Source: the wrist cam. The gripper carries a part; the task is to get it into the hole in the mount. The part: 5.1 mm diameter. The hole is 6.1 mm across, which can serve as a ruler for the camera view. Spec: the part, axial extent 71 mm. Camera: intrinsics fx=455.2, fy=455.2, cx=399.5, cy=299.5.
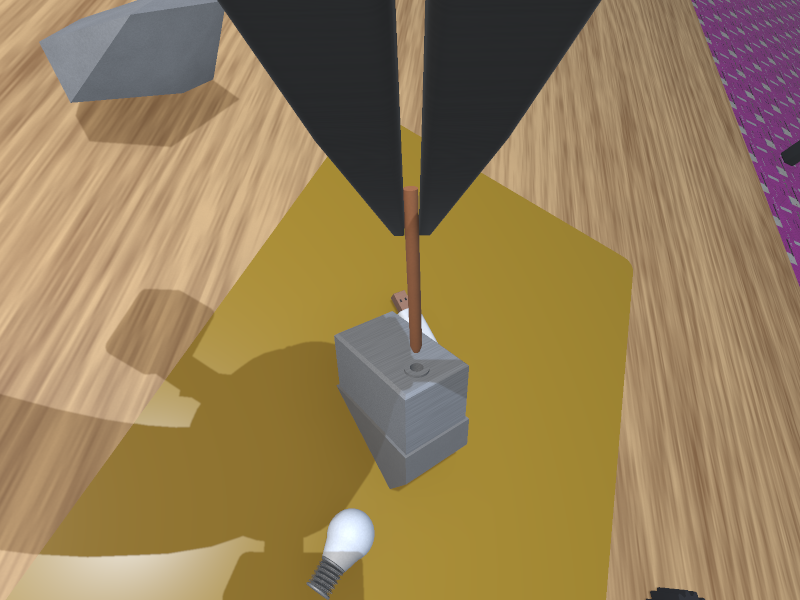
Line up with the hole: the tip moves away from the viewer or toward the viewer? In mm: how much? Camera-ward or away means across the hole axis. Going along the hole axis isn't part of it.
2.4 mm away
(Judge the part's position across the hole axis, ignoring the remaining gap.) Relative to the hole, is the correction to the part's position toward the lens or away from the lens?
Away from the lens
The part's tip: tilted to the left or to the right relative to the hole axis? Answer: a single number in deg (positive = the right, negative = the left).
2
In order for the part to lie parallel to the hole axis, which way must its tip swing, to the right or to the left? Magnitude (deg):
2° left
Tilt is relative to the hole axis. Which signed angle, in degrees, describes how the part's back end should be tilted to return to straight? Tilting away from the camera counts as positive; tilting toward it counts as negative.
+2°
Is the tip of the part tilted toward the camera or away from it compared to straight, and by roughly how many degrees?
Away from the camera, 2°
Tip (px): [416, 350]
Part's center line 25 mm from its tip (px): [414, 301]
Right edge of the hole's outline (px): [423, 367]
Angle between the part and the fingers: 43°
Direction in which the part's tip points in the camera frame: [0.05, 0.84, 0.54]
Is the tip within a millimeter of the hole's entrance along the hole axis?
No
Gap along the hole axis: 11.0 mm
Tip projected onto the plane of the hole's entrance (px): [416, 370]
